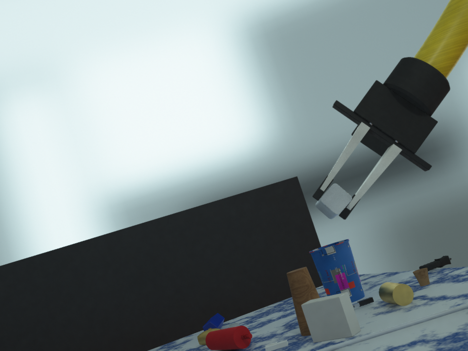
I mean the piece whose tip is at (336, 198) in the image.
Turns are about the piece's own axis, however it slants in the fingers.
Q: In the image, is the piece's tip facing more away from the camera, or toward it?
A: Toward
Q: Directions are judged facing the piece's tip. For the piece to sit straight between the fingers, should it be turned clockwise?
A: No
